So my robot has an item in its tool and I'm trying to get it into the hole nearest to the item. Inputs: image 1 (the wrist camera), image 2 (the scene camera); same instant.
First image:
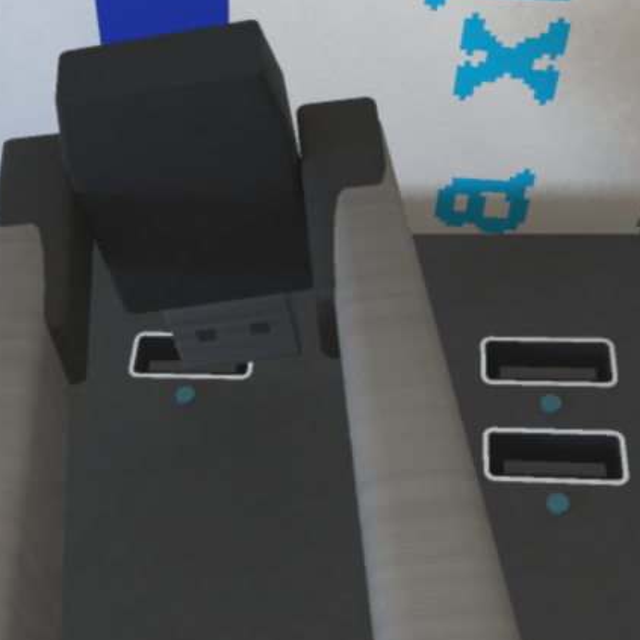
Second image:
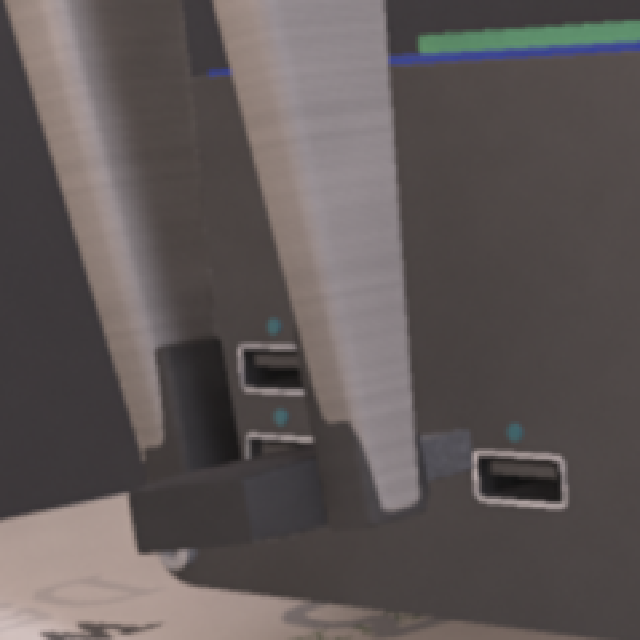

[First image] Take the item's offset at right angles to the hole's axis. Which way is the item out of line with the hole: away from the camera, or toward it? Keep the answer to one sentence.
It is out of line toward the camera.
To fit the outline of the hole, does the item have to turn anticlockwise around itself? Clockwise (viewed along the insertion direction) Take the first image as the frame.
No
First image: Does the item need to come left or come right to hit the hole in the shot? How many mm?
Left, 5.4 mm
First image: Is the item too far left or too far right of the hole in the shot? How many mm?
Right, 5.4 mm
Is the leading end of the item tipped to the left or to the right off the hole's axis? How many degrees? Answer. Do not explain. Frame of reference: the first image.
Right, 3 degrees
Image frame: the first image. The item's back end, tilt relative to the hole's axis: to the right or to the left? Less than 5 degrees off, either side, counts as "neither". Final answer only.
neither
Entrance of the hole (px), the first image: (192, 355)
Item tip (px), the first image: (242, 346)
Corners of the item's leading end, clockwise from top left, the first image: (184, 336), (299, 321), (302, 357), (185, 372)
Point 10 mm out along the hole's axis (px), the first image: (177, 298)
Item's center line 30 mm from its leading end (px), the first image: (181, 140)
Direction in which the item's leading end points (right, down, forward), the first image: [0.19, 0.65, 0.73]
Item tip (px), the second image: (432, 453)
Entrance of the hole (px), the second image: (519, 478)
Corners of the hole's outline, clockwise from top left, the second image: (475, 453), (561, 459), (564, 504), (479, 497)
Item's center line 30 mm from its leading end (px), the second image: (250, 501)
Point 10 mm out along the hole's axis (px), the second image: (461, 495)
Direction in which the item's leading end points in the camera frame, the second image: [0.59, -0.08, 0.80]
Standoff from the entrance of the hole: 6.8 mm
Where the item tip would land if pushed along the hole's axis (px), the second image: (472, 443)
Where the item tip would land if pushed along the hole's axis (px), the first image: (250, 384)
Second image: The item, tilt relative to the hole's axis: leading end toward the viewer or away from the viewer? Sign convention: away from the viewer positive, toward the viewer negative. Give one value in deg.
3
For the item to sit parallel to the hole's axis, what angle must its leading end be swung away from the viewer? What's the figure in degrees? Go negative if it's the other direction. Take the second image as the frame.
-3
